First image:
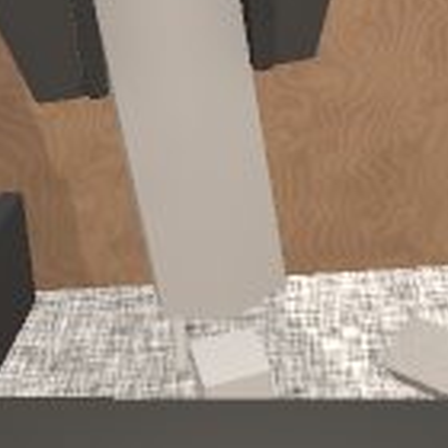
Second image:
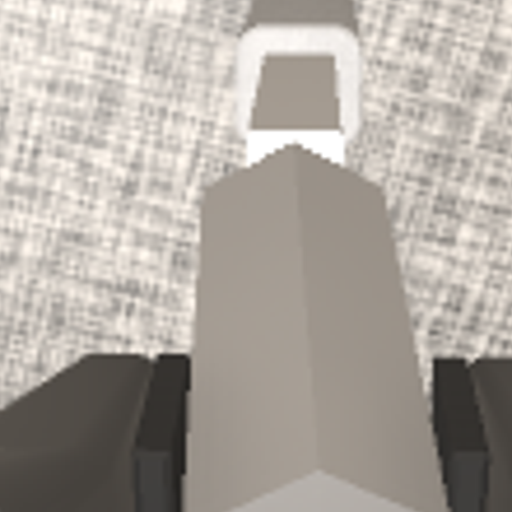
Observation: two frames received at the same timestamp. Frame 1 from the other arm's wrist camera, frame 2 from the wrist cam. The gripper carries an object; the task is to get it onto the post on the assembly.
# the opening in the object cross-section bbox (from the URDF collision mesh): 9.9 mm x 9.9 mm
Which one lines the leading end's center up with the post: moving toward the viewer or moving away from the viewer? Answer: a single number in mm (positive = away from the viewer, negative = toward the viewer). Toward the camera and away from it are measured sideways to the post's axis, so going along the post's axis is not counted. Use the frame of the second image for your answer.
-2.5
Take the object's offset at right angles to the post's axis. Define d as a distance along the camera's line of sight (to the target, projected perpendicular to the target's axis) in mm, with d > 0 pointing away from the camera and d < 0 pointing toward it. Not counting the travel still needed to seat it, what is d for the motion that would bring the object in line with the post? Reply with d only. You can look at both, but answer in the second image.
-2.5
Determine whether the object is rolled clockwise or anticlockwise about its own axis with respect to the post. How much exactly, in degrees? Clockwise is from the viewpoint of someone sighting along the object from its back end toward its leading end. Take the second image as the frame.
0 deg
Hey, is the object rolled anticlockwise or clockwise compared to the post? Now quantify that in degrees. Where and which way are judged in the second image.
0 deg
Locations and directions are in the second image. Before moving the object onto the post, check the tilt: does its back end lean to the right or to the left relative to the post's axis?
Right
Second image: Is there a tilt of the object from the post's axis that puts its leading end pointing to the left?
Yes
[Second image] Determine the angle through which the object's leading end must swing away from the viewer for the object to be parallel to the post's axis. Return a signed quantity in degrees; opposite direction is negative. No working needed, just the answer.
10
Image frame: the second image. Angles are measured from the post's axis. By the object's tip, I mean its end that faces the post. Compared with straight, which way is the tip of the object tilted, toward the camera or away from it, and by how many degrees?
Toward the camera, 10°
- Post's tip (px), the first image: (229, 355)
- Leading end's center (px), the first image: (219, 286)
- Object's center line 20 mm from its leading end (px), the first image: (192, 149)
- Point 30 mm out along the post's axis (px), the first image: (211, 169)
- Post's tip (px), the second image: (293, 177)
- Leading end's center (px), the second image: (292, 232)
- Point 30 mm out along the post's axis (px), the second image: (288, 279)
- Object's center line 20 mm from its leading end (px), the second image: (300, 350)
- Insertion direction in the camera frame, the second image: [-0.01, -0.34, 0.94]
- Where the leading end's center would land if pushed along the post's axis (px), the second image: (294, 201)
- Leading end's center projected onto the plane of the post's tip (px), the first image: (225, 344)
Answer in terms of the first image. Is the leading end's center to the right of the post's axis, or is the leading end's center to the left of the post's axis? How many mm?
0.5 mm left
